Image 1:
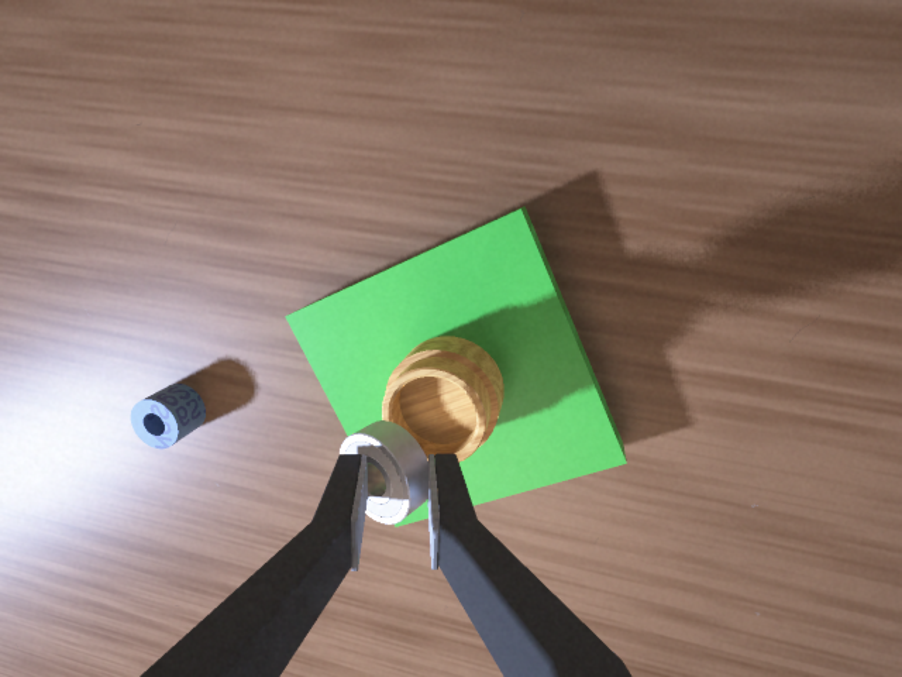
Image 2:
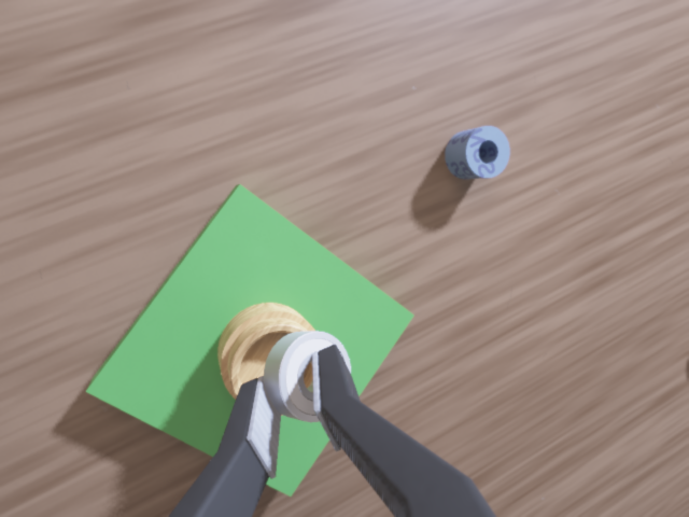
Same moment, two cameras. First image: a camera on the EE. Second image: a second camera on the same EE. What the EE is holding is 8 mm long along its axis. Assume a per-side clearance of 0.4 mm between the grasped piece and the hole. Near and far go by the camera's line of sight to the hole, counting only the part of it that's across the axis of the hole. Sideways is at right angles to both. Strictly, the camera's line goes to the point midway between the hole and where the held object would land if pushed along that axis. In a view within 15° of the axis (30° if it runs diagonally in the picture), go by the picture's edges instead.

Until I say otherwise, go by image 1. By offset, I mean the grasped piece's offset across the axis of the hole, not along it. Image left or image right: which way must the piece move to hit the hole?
Image right
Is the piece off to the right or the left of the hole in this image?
The left
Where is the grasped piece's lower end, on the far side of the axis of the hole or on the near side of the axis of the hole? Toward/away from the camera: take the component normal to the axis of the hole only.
Far side
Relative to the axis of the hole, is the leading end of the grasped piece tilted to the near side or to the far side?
Near side
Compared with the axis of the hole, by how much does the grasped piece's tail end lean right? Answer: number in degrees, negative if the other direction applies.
-20
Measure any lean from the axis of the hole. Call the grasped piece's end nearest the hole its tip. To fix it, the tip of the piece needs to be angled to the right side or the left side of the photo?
It needs to be angled to the left side.
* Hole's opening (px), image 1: (432, 418)
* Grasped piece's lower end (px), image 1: (395, 464)
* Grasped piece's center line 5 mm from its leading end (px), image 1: (380, 474)
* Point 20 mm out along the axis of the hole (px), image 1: (411, 455)
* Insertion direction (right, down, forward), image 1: [0.22, -0.29, 0.93]
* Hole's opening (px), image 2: (279, 371)
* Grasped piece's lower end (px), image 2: (300, 374)
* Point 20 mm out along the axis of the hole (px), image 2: (293, 396)
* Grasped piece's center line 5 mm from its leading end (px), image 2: (311, 375)
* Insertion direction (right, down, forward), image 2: [-0.32, -0.12, 0.94]
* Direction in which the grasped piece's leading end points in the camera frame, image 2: [-0.62, 0.12, 0.77]
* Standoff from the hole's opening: 18.5 mm
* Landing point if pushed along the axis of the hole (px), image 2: (286, 353)
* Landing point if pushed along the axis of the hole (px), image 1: (416, 429)
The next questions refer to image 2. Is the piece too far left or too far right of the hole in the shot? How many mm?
Right, 4.7 mm
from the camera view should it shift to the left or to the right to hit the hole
to the left
